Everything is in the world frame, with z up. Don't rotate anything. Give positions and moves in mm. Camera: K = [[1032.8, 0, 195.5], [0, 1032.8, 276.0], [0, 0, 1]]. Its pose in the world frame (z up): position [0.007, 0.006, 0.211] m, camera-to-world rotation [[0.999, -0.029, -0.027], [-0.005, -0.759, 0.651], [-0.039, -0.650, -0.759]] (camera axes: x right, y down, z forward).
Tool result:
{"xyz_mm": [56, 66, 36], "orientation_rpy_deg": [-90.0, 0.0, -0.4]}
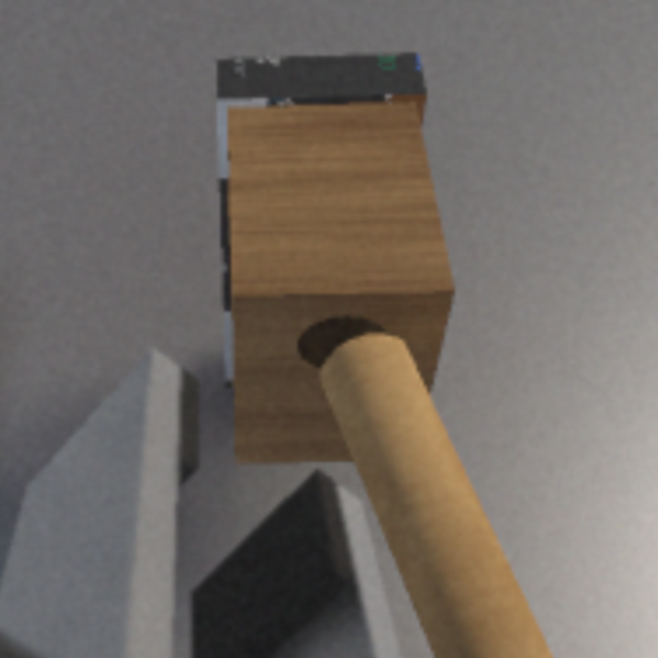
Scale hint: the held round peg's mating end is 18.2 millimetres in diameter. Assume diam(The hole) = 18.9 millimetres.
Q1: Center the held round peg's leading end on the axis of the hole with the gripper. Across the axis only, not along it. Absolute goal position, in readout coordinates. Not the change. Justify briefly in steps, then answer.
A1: Now at [56, 66, 36]
Move by [-2, 0, -5]
x: 56 - 2 = 54
y: 66 + 0 = 66
z: 36 - 5 = 31
Final answer: [54, 66, 31]
